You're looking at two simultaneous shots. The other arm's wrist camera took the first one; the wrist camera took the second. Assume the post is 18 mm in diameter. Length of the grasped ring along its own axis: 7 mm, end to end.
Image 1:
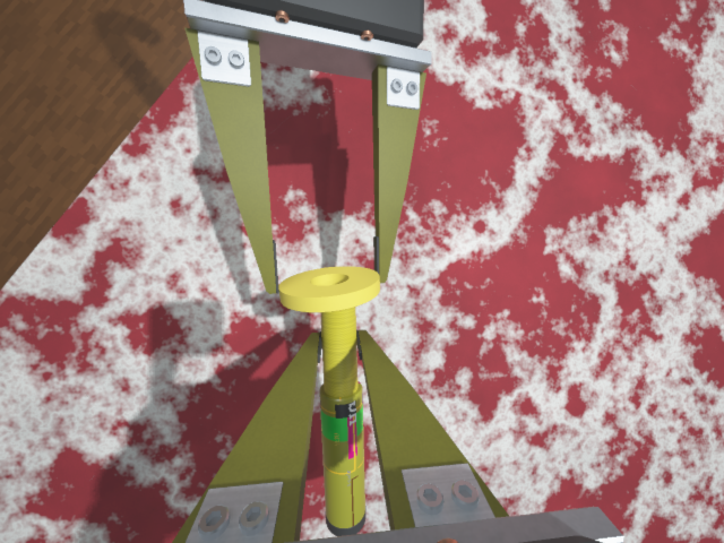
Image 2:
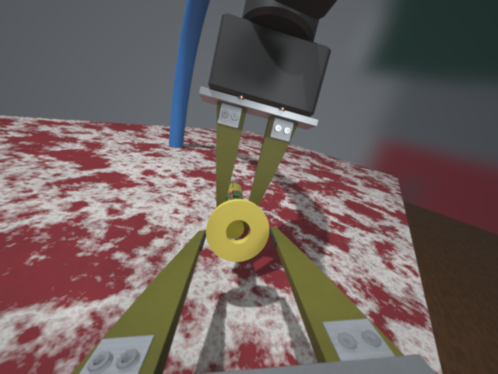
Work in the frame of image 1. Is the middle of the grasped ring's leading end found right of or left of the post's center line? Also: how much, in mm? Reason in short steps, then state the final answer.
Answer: Leading end at (331, 292), post at (337, 299)
Gap along the axis ≈ 4.3 mm
Pushed straight on, it lands at (331, 301)
Its miss has a component of 6.4 px left
Scale that way ≈ 2.01 px/mm
Offset = 6.4 / 2.01 = 3.2 mm
So: left, 3.2 mm
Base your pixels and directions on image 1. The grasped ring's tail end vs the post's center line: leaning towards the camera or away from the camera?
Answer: towards
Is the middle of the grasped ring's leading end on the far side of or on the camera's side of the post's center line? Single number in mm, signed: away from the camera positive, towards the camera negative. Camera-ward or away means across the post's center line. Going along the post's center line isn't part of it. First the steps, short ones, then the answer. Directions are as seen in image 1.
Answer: Image 1: leading end at (331, 292), post at (337, 299)
Image 2: leading end at (237, 228), post at (233, 228)
Let g be the gap along the axis, d the offset away from image 1's camera, and s the offset to the right in image 1
s ≈ -3.2 mm
In image 1 it looks 3.6 mm out along the axis: 0.97 g + 0.24 d = 3.6
In image 2 it looks 0.1 mm out along the axis: 0.44 g + 0.88 d - 0.17 s = 0.1
Solving: g = 4.4 mm, d = -2.7 mm
So: -2.7
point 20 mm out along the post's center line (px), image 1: (336, 260)
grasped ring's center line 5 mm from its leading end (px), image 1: (330, 282)
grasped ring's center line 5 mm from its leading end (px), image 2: (238, 231)
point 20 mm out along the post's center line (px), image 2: (232, 241)
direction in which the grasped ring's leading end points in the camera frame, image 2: [-0.16, -0.14, 0.98]
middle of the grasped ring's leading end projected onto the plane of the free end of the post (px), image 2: (237, 226)
